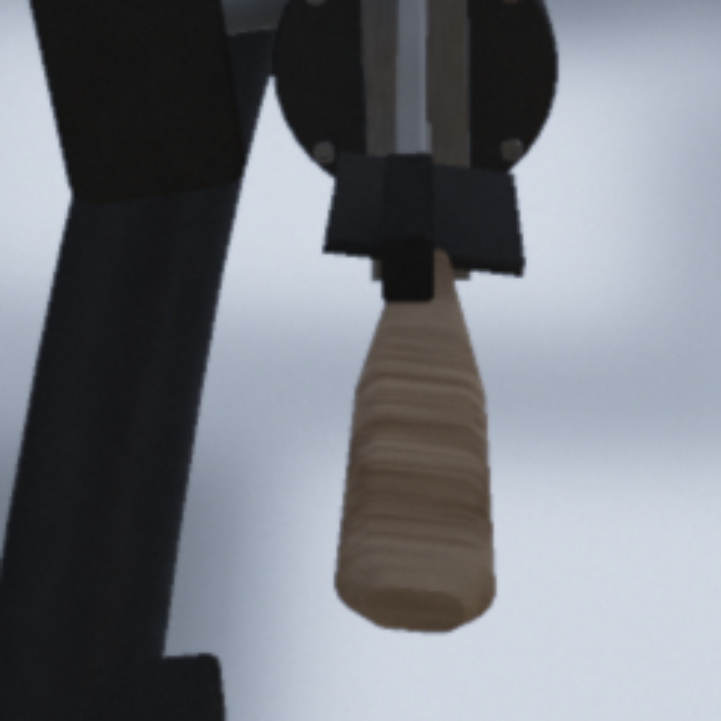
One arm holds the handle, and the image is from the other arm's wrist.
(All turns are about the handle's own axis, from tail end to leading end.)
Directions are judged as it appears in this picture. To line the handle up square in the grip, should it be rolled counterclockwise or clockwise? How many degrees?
counterclockwise, 9 deg
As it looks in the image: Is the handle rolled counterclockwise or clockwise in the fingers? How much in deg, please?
clockwise, 9 deg
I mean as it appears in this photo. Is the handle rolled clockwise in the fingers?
yes
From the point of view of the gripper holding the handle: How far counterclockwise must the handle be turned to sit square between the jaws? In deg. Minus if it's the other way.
-9
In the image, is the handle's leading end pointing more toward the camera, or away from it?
toward
